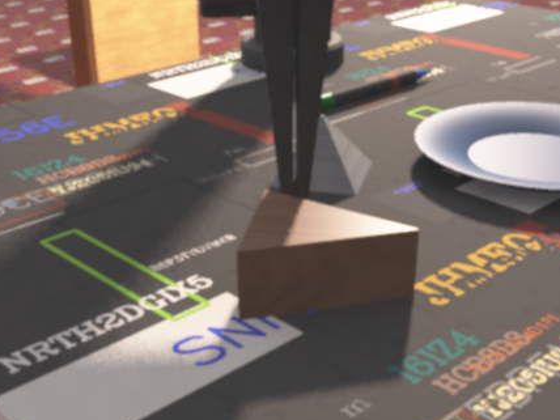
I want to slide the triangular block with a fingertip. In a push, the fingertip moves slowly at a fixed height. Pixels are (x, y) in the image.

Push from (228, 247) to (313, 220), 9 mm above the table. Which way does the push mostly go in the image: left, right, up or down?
right

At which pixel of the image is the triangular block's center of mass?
(306, 255)

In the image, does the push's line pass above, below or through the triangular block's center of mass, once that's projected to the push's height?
Above it

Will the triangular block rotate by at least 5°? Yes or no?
Yes
